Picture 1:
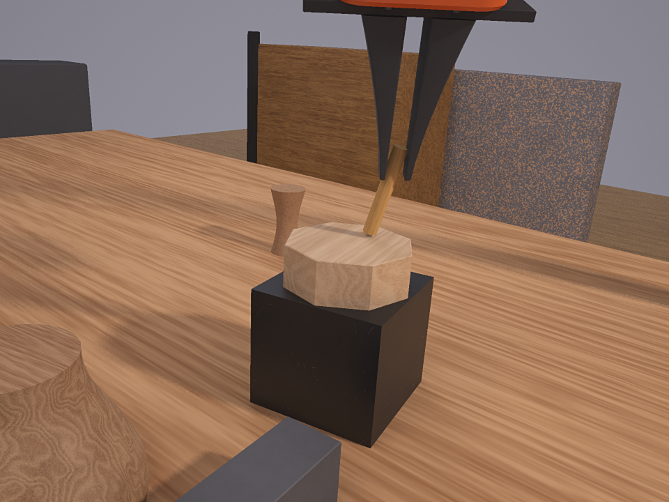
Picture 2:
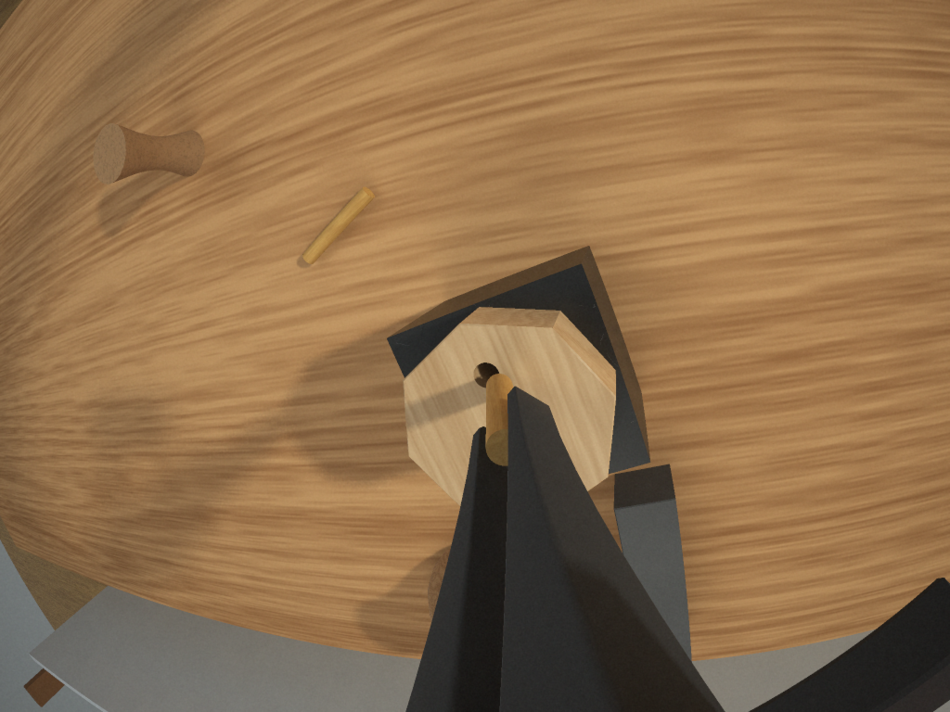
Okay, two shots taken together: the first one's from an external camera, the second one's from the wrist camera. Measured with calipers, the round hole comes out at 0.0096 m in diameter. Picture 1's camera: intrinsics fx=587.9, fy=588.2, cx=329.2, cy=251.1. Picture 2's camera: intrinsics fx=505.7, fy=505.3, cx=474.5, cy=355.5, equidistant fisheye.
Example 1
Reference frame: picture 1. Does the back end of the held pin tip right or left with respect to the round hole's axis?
Right
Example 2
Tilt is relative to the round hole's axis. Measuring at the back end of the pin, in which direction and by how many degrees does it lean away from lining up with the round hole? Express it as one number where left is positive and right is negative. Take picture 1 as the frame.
-14°
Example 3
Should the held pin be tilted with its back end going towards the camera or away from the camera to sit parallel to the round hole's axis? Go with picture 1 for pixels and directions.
Away
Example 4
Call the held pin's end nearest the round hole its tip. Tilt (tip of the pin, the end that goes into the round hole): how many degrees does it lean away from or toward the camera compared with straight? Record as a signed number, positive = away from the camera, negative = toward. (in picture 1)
5°
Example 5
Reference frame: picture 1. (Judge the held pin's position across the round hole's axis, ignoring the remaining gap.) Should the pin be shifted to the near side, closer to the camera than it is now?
No
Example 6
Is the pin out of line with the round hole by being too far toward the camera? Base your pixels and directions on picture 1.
Yes
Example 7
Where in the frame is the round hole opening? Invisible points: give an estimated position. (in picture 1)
[366, 233]
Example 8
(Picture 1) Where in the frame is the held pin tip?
[369, 231]
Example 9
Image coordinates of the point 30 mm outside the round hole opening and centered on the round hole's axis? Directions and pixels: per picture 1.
[370, 189]
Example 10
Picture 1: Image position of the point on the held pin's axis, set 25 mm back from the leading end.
[382, 197]
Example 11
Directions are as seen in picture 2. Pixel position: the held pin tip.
[499, 386]
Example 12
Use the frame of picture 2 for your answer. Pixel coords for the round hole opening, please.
[486, 375]
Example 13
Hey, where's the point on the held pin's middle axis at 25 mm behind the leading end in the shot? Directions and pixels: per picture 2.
[501, 406]
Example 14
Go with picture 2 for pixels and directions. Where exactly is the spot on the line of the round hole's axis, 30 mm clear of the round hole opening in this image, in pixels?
[463, 408]
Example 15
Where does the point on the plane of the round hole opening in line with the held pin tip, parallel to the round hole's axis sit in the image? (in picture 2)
[501, 383]
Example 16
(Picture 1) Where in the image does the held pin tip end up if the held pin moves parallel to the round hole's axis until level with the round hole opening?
[369, 236]
